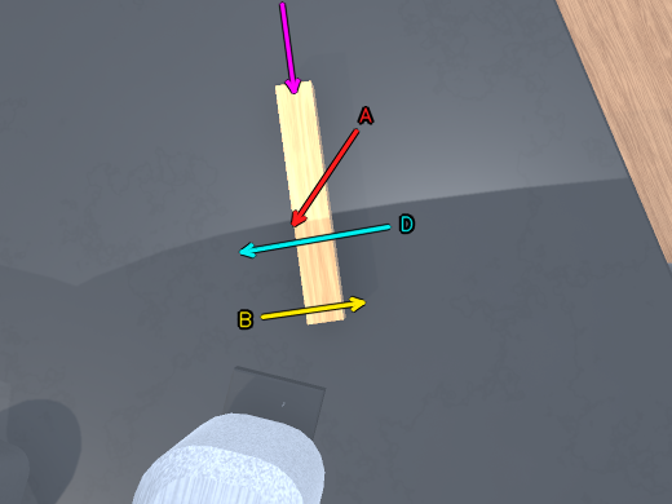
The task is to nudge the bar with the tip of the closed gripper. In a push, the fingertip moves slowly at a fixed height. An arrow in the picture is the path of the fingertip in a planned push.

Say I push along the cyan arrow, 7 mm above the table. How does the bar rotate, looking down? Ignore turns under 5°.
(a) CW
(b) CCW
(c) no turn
a
